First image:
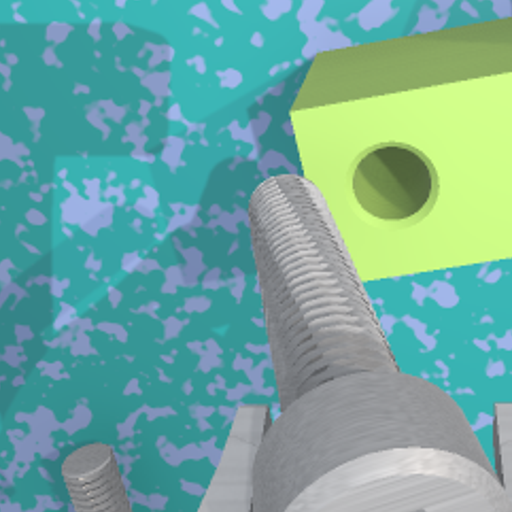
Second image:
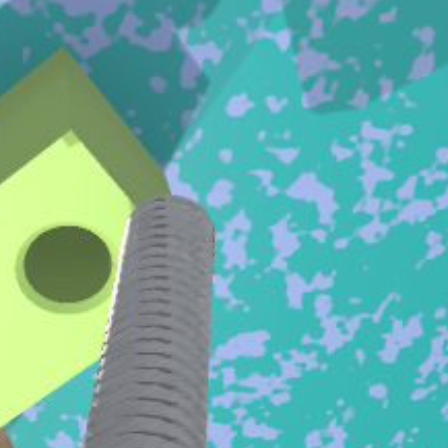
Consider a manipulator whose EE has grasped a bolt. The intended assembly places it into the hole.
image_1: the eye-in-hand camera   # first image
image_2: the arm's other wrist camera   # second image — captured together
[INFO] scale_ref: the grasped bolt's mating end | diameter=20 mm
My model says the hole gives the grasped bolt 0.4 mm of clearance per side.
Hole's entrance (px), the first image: (391, 186)
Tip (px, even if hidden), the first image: (286, 209)
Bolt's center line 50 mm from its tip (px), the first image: (313, 297)
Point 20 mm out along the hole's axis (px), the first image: (390, 216)
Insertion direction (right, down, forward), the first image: [0.02, -0.33, 0.94]
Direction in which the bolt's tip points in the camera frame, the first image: [-0.22, -0.30, 0.93]
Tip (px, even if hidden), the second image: (170, 231)
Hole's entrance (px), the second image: (68, 269)
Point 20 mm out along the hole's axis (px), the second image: (71, 314)
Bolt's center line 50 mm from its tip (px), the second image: (151, 394)
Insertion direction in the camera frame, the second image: [-0.13, -0.50, 0.85]
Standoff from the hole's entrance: 10 mm
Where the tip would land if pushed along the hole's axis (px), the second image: (164, 211)
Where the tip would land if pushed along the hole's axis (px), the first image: (291, 194)
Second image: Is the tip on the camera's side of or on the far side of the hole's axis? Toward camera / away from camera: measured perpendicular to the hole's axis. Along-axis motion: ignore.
Camera's side
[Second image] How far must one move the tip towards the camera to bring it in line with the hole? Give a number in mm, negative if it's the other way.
-11
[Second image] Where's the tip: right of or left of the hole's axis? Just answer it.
Right
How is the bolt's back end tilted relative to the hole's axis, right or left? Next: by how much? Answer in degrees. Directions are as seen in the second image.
Left, 12 degrees
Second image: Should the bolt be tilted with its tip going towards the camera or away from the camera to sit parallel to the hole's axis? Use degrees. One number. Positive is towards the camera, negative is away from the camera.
-6
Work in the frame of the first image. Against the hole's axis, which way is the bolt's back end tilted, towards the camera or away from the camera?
Towards
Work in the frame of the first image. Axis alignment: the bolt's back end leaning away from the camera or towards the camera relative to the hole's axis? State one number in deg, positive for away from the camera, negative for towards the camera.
-4
